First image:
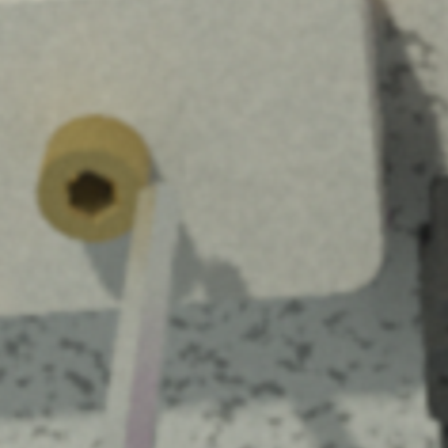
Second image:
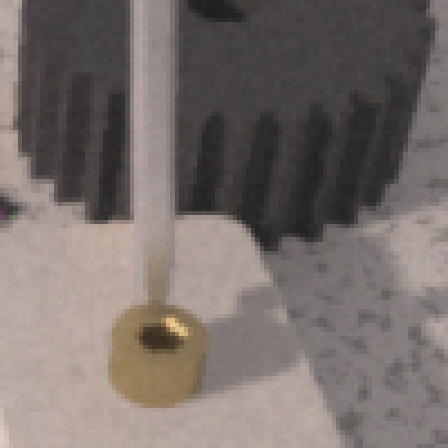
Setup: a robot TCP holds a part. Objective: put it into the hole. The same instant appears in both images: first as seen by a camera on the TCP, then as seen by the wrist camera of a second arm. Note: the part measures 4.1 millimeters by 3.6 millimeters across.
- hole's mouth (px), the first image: [90, 196]
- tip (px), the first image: [159, 200]
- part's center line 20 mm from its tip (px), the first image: [144, 316]
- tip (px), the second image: [153, 292]
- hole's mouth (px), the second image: [160, 335]
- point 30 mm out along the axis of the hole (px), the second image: [196, 100]
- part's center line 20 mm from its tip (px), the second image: [153, 142]
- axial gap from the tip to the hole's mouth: 0.3 mm
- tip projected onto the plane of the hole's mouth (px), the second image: [153, 294]
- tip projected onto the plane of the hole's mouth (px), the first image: [160, 198]
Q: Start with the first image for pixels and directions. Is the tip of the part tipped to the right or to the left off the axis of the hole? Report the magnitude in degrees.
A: 0.2° left
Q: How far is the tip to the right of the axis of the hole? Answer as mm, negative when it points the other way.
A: 6.1
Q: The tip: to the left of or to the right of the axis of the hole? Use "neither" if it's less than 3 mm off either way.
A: right
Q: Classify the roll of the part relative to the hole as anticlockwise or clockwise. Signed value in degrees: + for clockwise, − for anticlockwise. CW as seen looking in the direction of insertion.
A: 3.8
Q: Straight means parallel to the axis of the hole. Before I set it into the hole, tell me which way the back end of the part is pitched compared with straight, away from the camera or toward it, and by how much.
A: Toward the camera by 5.9°
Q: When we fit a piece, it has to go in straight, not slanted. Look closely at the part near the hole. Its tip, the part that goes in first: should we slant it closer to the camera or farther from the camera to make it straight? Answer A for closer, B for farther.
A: A
